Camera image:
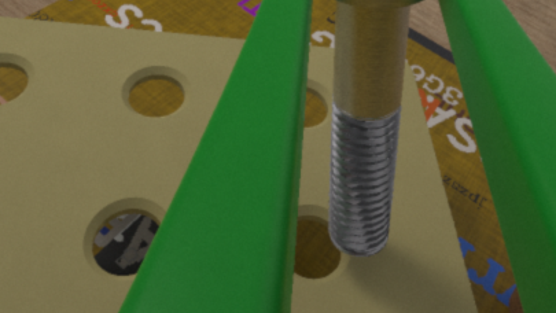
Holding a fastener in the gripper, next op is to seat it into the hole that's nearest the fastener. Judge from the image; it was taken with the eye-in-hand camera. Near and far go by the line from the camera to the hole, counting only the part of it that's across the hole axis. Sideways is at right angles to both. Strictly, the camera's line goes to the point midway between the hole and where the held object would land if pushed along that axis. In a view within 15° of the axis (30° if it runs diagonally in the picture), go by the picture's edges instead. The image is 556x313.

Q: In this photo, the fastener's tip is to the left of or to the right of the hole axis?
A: right
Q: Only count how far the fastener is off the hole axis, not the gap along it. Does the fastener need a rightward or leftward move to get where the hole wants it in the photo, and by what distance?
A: Leftward, 9.9 mm
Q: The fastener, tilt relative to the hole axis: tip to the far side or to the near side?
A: near side
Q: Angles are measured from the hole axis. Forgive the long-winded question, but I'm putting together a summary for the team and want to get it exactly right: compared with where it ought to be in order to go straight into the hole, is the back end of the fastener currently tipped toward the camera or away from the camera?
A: Away
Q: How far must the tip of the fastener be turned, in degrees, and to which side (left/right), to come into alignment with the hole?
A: 13 degrees, left
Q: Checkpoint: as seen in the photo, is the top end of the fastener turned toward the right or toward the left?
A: left
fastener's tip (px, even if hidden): [358, 231]
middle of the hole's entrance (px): [312, 241]
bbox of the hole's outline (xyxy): [280, 211, 344, 274]
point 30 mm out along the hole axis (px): [337, 175]
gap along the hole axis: 8.6 mm
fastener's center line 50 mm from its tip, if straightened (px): [415, 104]
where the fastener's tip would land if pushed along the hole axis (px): [350, 249]
